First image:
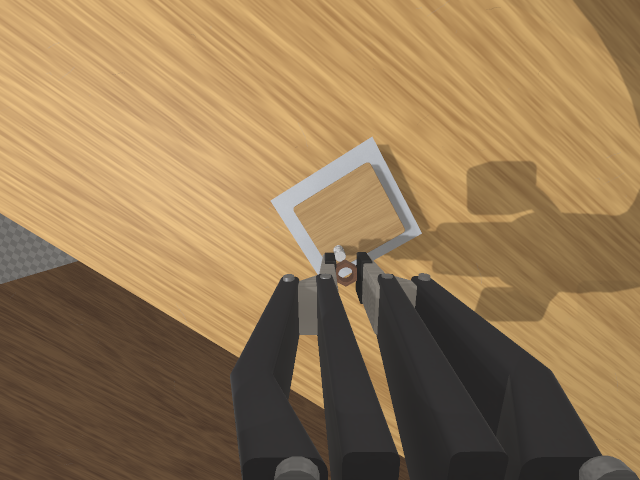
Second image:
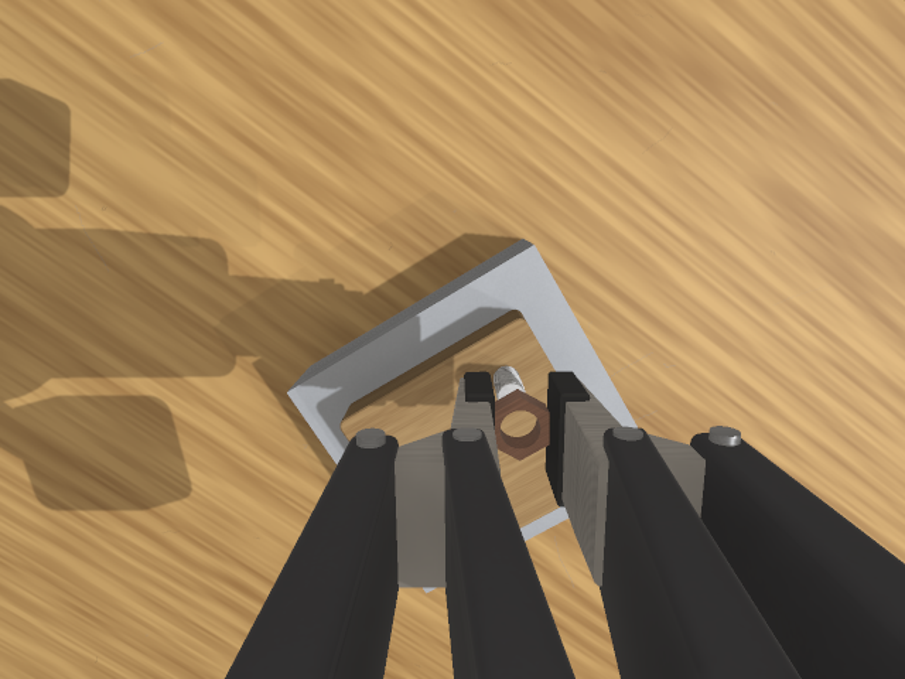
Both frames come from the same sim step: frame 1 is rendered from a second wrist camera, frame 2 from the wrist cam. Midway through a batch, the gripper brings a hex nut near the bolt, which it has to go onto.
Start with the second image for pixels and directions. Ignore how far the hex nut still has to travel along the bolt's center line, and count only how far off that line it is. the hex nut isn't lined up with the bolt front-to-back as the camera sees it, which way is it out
forward, toward the camera
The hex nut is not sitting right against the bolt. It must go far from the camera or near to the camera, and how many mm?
Far from the camera, by 2.3 mm.
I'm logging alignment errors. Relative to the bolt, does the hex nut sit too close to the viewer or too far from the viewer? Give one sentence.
It sits too close to the viewer.
